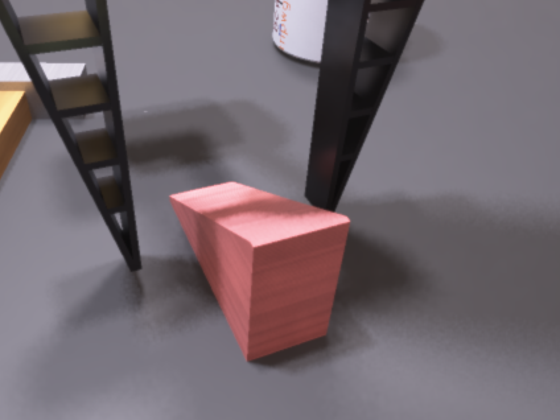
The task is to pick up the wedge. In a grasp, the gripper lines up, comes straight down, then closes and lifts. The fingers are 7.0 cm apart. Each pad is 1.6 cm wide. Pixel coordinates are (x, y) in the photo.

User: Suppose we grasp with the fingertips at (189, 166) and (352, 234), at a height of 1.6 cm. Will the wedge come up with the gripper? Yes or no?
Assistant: No
